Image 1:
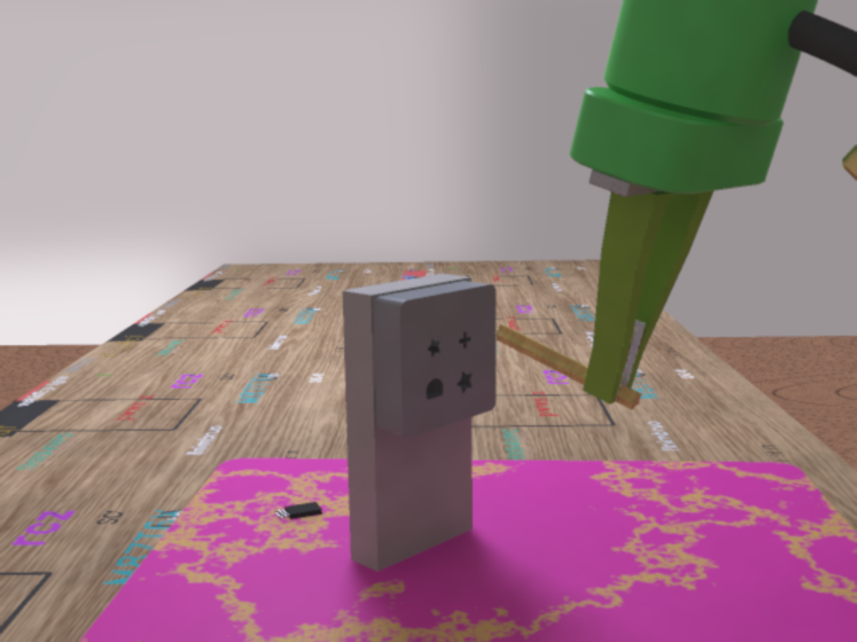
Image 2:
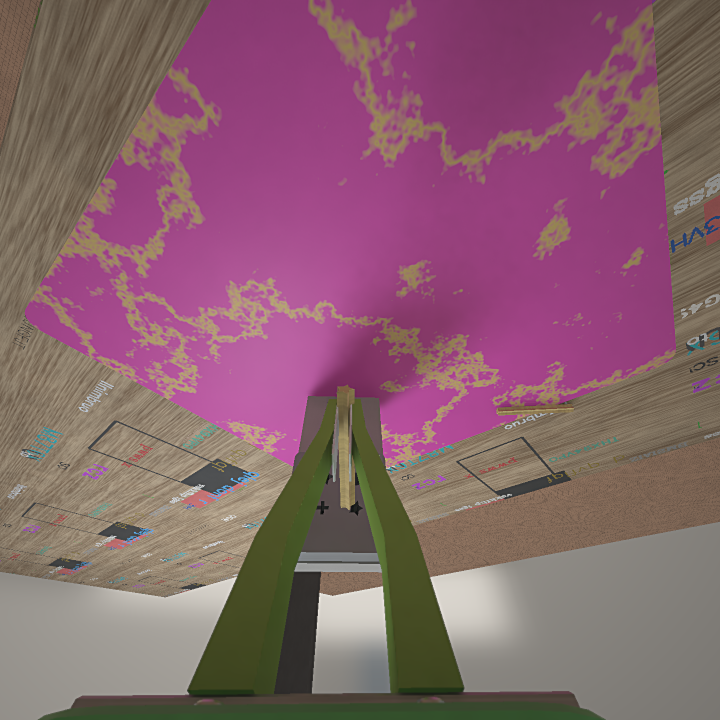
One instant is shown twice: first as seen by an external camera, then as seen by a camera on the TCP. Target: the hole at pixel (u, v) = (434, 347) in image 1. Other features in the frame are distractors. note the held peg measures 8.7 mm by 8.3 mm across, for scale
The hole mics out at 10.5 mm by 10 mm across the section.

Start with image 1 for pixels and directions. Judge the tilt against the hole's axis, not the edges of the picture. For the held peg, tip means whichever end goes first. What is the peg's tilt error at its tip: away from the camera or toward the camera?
The tip is off by 7° toward the camera.

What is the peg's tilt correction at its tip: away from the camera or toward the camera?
The tip needs 7° away from the camera.

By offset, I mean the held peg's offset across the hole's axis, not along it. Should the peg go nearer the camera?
Yes

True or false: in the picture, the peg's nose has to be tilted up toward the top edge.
False

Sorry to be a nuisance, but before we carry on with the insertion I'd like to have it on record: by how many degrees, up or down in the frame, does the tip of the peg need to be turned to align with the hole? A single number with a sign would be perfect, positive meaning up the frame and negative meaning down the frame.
-15°

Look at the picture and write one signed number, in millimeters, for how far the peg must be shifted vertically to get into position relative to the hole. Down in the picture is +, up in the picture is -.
+14.1 mm
